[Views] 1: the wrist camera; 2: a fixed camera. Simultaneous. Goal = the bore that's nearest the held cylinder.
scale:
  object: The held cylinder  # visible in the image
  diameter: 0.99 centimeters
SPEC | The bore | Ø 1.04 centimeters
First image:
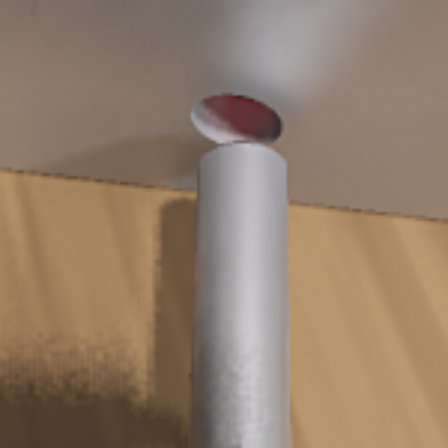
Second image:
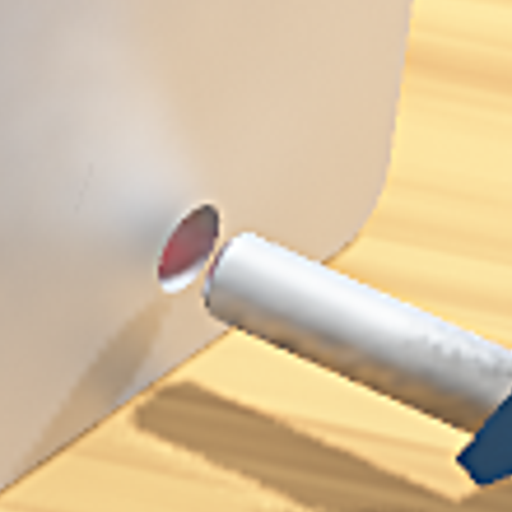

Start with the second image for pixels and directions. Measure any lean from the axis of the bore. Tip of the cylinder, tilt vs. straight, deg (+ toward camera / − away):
6.4°
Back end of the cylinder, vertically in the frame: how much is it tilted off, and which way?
5.7°, up
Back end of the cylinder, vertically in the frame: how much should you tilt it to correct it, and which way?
5.7°, down
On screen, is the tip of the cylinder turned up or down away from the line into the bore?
down
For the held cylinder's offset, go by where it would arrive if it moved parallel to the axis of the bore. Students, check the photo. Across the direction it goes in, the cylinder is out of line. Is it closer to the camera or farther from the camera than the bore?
Farther
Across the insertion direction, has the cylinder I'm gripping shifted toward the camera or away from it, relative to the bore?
It has shifted away from the camera.
